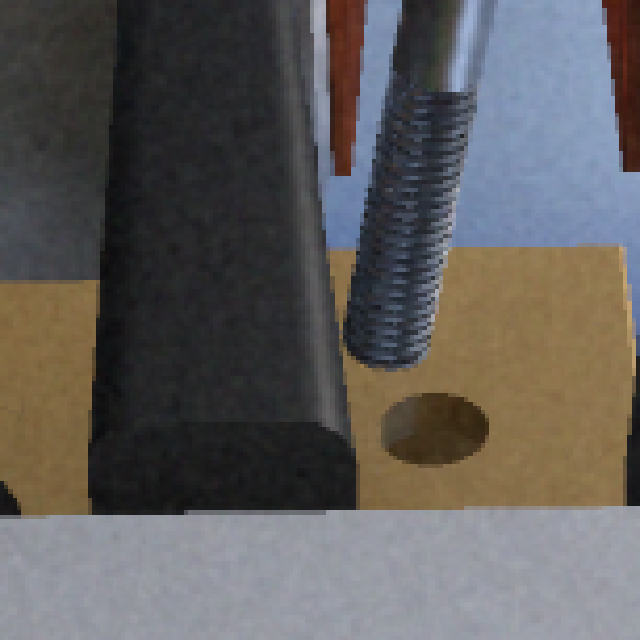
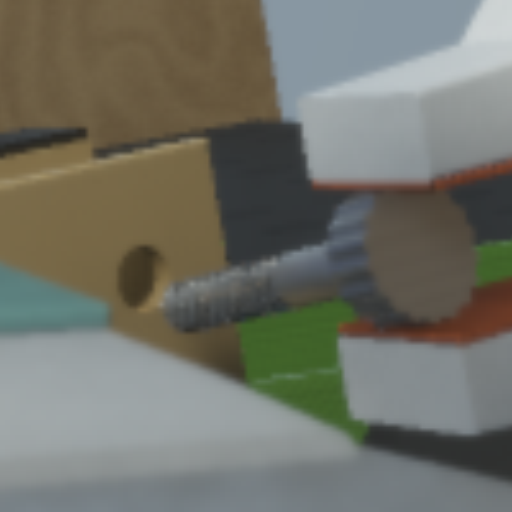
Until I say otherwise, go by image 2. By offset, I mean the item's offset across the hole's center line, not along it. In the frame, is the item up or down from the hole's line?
It's down from the line in the frame.
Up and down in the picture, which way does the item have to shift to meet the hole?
Up
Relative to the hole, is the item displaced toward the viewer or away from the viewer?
Away from the viewer
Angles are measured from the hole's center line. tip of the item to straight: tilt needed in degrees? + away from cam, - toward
-2°
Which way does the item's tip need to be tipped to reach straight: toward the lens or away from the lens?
Toward the lens, by 2°.
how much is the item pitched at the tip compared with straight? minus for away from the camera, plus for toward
-2°
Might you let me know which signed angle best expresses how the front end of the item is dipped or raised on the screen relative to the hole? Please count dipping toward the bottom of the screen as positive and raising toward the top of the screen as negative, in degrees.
+11°
